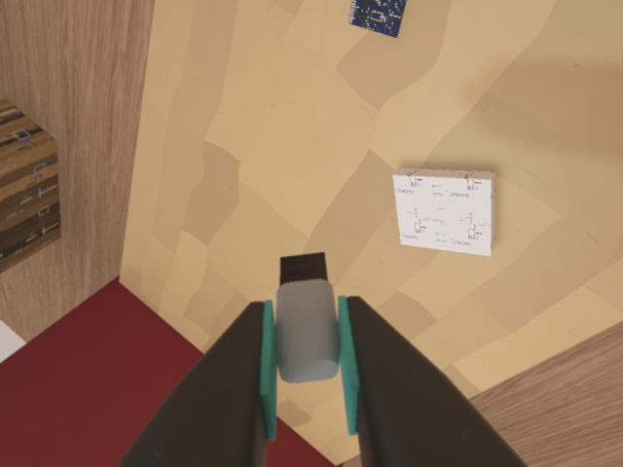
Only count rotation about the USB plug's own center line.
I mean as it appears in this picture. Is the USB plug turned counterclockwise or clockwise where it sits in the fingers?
Counterclockwise
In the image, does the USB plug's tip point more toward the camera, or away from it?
Away
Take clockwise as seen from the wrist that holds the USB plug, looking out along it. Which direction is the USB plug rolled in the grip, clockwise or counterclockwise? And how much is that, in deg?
4.8° counterclockwise
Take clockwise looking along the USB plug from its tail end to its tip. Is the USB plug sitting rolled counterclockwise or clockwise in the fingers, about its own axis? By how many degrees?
4.8° counterclockwise
